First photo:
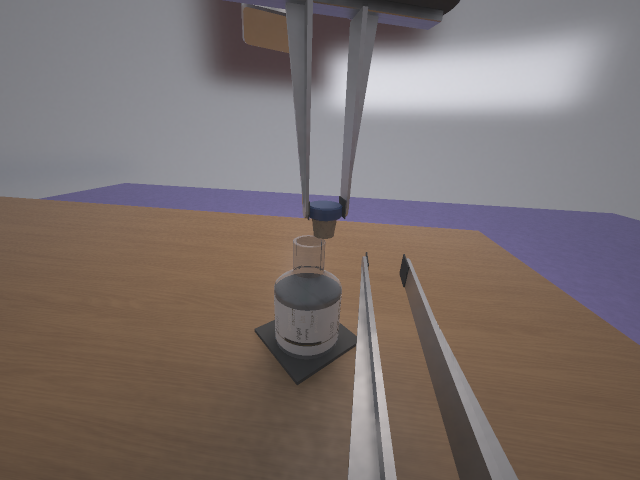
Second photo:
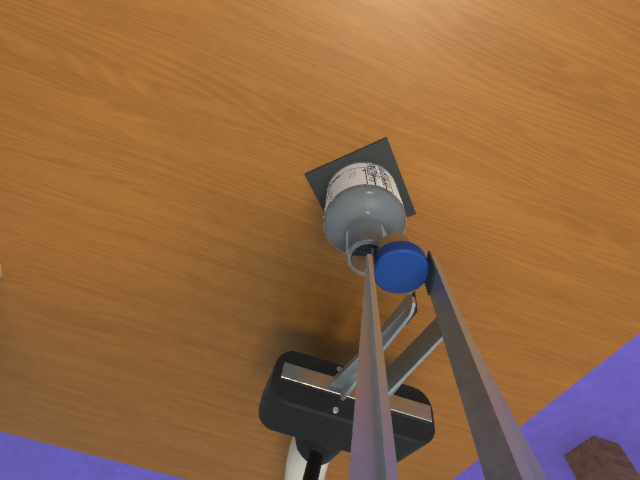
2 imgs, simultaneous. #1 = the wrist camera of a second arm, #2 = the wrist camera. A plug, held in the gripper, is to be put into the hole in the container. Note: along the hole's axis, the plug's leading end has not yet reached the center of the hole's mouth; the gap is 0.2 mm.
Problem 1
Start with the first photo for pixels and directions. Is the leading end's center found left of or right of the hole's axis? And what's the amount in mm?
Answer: right, 10.9 mm

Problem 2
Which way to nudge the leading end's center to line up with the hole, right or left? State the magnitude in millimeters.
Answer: left, 10.9 mm

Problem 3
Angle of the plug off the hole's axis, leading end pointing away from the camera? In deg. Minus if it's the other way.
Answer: 1

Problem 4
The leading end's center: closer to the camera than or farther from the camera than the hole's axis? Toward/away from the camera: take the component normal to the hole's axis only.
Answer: farther

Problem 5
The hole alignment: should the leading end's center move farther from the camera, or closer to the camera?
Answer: closer
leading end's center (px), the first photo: [323, 235]
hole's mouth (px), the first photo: [309, 240]
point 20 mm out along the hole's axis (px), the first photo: [309, 214]
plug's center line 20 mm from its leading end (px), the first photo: [324, 210]
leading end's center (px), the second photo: [394, 245]
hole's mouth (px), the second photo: [368, 258]
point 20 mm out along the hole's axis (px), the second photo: [370, 281]
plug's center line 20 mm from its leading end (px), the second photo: [399, 267]
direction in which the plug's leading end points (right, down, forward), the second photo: [0.09, -0.51, 0.86]
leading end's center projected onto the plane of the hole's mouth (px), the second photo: [394, 245]
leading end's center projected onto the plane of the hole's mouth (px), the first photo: [323, 235]
